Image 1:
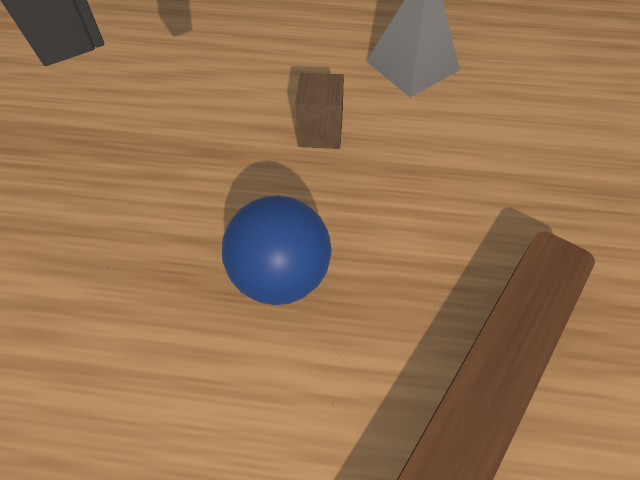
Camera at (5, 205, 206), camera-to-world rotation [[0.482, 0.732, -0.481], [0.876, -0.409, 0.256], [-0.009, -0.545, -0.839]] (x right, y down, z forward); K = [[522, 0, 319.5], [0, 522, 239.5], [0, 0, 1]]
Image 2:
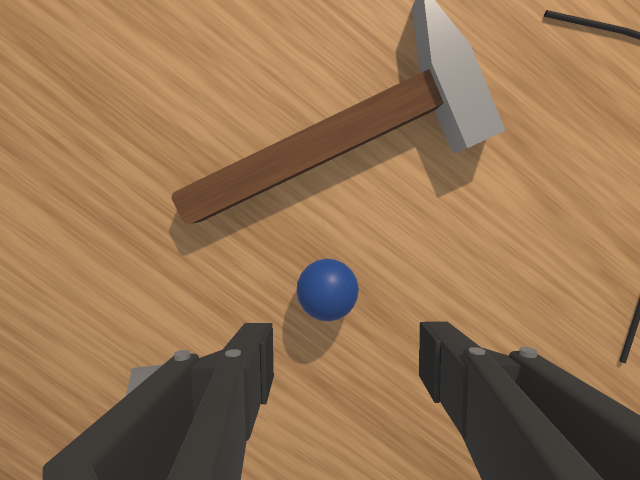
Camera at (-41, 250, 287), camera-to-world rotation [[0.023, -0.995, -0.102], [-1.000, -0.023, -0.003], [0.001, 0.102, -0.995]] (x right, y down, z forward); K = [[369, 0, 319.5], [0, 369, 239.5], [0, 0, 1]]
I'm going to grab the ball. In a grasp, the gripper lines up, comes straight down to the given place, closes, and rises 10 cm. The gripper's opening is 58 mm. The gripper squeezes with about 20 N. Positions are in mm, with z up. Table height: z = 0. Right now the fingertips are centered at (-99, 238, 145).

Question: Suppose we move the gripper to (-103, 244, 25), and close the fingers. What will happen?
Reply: It's held firmly, and lifts cleanly.

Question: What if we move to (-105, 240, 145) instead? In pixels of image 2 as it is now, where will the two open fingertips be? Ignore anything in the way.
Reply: (268, 364) and (413, 362)

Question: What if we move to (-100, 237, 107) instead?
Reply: (283, 321) and (399, 320)

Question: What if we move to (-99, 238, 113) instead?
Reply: (281, 323) and (401, 322)

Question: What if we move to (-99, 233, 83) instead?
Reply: (296, 306) and (399, 305)
